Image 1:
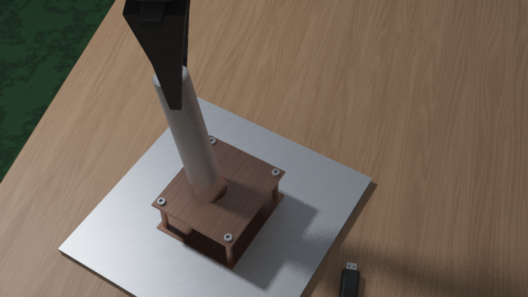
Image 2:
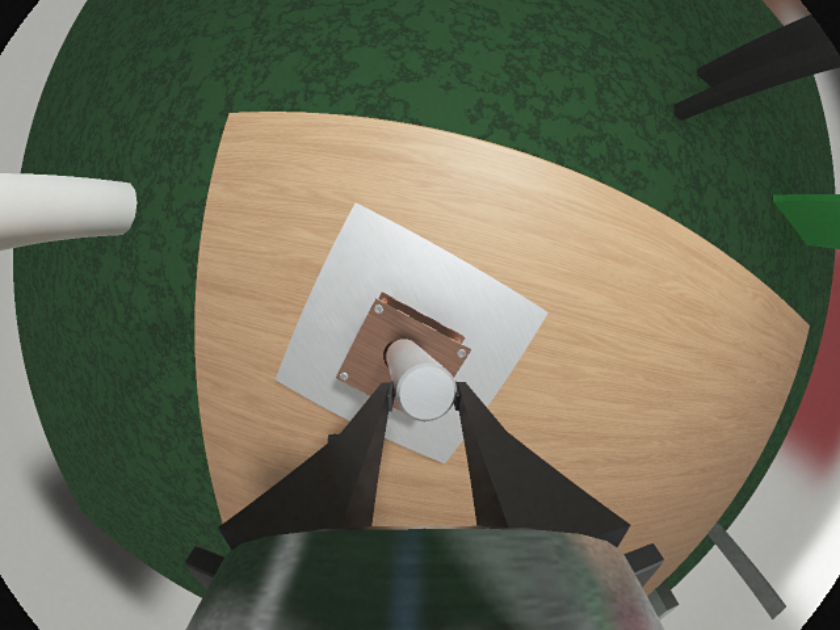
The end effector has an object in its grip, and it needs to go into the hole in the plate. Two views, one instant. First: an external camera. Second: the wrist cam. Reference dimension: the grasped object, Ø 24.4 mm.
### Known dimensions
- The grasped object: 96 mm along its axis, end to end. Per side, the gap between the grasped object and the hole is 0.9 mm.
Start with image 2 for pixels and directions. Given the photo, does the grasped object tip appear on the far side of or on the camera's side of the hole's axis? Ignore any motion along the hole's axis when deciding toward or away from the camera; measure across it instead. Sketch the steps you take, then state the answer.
Image 2: leading end at (403, 356), hole at (400, 356)
Image 1: leading end at (204, 176), hole at (210, 187)
Let g be the gap along the axis, d the offset away from image 2's camera, and s the offset to the right in image 2
s ≈ 2.1 mm
In image 2 it looks -0.6 mm out along the axis: 0.35 g + 0.94 d - 0.01 s = -0.6
In image 1 it looks 8.7 mm out along the axis: 0.57 g - 0.29 d + 0.77 s = 8.7
Solving: g = 10.2 mm, d = -4.4 mm
Answer: Camera's side
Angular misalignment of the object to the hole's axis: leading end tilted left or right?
Left
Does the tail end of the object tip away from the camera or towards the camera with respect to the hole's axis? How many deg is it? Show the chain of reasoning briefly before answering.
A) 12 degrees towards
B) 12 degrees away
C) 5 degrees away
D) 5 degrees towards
Leading end at (403, 356)
50 mm back along its center line: (412, 370)
If it were straight, that would be at (398, 387)
The difference has a component of 18.0 px towards the camera
At about 1.67 px/mm, that's 18.0 / 1.67 = 10.8 mm
Its tail end leans asin(10.8 / 50) = 12° that way, so its leading end points away from the camera
Answer: A
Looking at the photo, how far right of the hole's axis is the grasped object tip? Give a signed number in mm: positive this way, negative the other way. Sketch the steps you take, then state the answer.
Leading end at (403, 356), hole at (400, 356)
Gap along the axis ≈ 10.2 mm
Pushed straight in, it lands at (404, 351)
Its miss has a component of 2.8 px right
Scale that way ≈ 1.37 px/mm
Offset = 2.8 / 1.37 = 2.0 mm
Answer: 2.0
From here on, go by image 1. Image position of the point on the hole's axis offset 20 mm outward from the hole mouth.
(208, 172)
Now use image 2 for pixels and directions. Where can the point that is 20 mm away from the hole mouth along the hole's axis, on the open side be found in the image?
(398, 366)
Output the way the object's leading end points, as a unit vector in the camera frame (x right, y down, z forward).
[-0.15, -0.02, 0.99]
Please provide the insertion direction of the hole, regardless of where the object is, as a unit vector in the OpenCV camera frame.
[0.01, -0.21, 0.98]
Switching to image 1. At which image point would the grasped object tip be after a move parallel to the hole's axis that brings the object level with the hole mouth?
(205, 184)
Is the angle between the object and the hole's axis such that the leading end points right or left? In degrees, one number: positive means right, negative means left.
9
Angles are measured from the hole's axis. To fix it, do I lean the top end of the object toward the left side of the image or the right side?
Right side
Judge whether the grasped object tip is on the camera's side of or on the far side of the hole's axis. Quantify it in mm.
Far side, 3.5 mm
